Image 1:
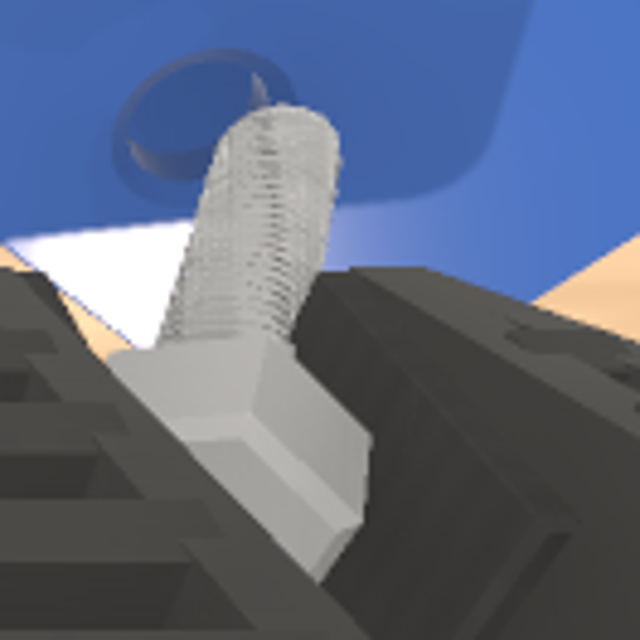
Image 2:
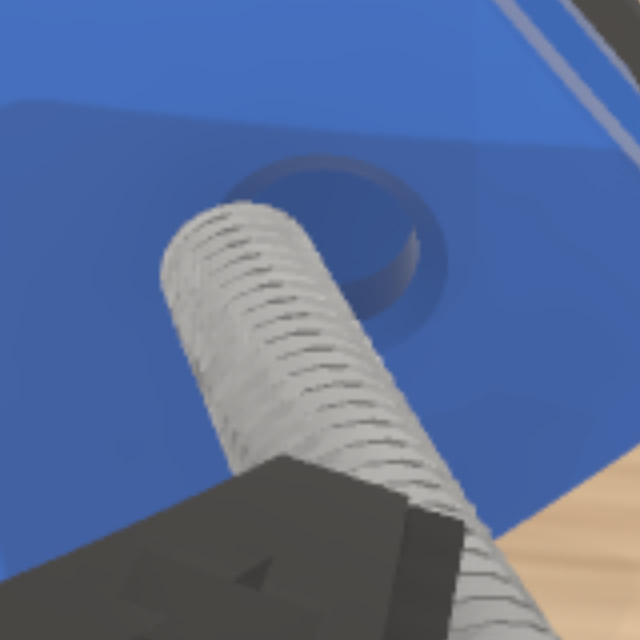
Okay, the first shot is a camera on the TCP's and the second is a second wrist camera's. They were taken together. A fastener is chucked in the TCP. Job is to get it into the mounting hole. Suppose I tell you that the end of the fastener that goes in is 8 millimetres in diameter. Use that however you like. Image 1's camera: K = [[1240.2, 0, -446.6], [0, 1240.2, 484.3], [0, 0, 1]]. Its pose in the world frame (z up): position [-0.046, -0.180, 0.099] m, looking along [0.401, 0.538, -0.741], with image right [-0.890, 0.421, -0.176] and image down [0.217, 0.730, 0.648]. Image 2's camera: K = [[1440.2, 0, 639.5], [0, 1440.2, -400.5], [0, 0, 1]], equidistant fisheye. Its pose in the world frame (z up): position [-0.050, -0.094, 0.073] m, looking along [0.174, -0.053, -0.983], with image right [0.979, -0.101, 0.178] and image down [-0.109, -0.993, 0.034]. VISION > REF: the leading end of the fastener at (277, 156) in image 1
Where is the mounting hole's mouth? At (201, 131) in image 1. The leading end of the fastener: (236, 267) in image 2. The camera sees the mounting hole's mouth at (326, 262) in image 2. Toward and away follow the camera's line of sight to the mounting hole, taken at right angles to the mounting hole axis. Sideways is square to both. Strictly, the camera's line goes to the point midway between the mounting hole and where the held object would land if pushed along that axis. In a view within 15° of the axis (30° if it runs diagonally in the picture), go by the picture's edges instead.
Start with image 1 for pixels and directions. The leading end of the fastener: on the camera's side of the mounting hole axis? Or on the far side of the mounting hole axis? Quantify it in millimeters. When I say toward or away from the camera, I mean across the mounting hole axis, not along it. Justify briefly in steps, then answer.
Image 1: tip at (277, 156), mounting hole at (201, 131)
Image 2: tip at (236, 267), mounting hole at (326, 262)
Let g be the gap along the axis, d the offset away from image 1's camera, and s the offset to the right in image 1
s ≈ 3.4 mm
In image 1 it looks 4.0 mm out along the axis: 0.49 g + 0.87 d - 0.03 s = 4.0
In image 2 it looks 0.6 mm out along the axis: 0.47 g - 0.78 d + 0.4 s = 0.6
Solving: g = 3.2 mm, d = 2.9 mm
So: Far side, 2.9 mm
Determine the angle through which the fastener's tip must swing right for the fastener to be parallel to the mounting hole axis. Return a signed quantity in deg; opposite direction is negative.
-15
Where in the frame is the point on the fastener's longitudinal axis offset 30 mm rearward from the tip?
(222, 379)
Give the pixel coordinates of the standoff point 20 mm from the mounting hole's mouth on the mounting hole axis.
(270, 273)
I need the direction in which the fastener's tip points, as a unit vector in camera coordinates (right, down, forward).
[0.48, -0.59, 0.65]
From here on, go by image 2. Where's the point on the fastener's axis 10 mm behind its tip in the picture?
(293, 385)
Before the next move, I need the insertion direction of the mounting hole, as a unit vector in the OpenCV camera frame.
[-0.18, -0.03, 0.98]
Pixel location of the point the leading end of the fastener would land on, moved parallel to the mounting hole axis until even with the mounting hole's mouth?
(241, 238)
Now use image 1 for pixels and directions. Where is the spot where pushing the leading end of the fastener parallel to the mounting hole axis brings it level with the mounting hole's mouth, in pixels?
(266, 136)
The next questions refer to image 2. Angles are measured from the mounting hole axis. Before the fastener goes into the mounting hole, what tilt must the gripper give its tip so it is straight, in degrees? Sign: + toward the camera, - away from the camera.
-2°
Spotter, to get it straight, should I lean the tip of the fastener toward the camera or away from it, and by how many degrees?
Away from the camera, 2°
